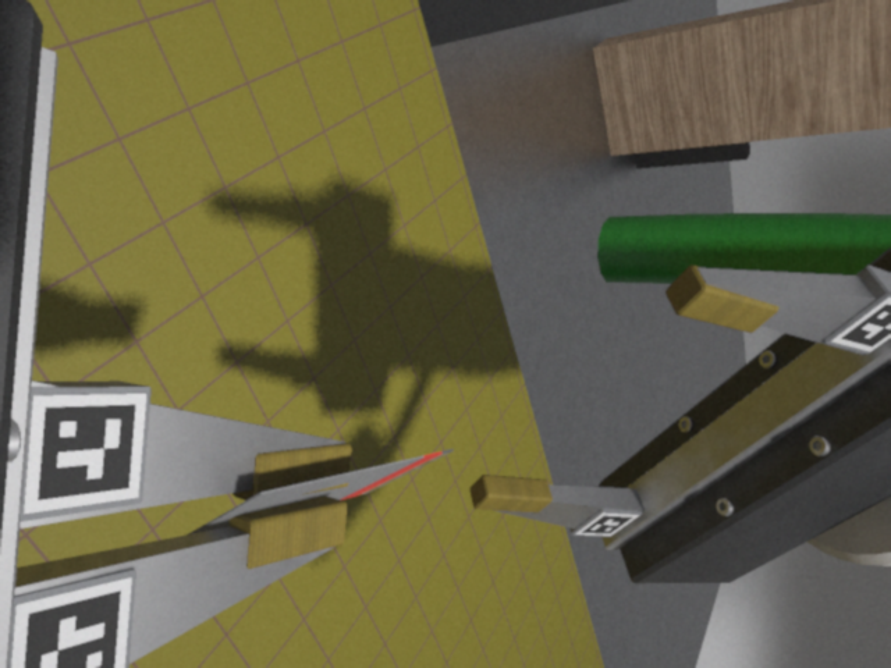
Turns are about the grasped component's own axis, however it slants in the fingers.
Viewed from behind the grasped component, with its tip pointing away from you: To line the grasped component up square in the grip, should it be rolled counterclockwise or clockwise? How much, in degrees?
Clockwise, 29.8 degrees
